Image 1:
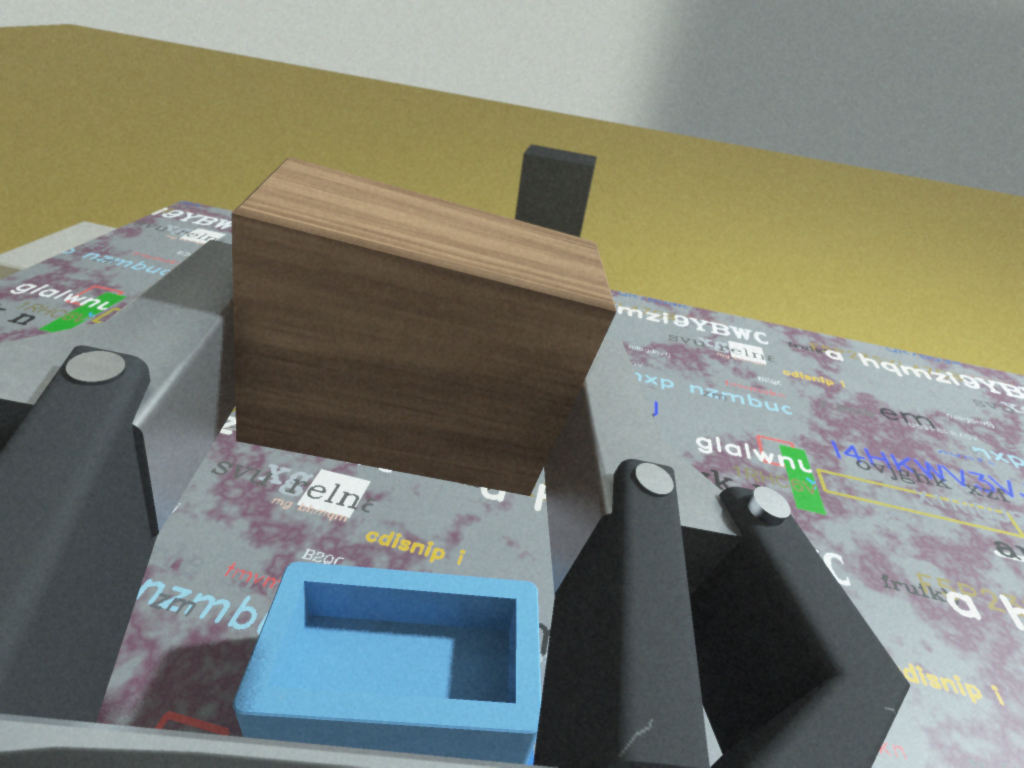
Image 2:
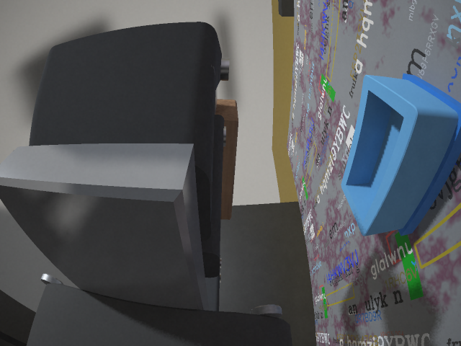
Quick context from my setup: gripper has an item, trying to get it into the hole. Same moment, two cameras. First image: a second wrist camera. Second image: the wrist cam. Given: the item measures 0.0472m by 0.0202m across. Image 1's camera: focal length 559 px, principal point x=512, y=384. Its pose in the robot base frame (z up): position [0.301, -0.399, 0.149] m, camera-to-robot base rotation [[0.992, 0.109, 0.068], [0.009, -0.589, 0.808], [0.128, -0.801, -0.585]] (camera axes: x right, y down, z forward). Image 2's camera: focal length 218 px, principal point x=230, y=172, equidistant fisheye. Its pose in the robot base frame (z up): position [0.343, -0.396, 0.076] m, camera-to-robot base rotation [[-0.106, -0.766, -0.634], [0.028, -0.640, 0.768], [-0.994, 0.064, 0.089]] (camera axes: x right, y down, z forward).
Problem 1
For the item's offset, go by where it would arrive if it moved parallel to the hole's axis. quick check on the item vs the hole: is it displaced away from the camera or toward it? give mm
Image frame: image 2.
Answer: away from the camera, 6.6 mm

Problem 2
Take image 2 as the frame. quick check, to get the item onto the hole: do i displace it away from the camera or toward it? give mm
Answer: toward the camera, 6.6 mm

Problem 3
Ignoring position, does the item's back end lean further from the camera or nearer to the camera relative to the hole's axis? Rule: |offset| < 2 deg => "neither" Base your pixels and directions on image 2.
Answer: nearer

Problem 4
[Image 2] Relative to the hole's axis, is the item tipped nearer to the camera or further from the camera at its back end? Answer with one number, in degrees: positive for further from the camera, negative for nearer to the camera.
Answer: -7

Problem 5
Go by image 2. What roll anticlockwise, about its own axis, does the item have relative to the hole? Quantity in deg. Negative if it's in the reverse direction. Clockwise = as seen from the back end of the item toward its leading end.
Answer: 1

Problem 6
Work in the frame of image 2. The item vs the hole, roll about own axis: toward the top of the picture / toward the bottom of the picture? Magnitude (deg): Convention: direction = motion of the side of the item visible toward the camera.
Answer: 1 deg up
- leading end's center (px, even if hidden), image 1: x=398, y=430
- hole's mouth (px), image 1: x=403, y=638
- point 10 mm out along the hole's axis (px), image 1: x=403, y=613
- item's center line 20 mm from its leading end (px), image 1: x=419, y=338
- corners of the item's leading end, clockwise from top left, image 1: x=280, y=369, x=522, y=420, x=525, y=495, x=242, y=442
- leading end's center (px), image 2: x=233, y=163
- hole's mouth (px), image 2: x=369, y=159
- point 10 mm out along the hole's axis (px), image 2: x=349, y=160
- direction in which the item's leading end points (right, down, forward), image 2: [1.00, 0.03, 0.04]
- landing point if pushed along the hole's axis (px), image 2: x=361, y=155
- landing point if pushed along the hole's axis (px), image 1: x=396, y=611
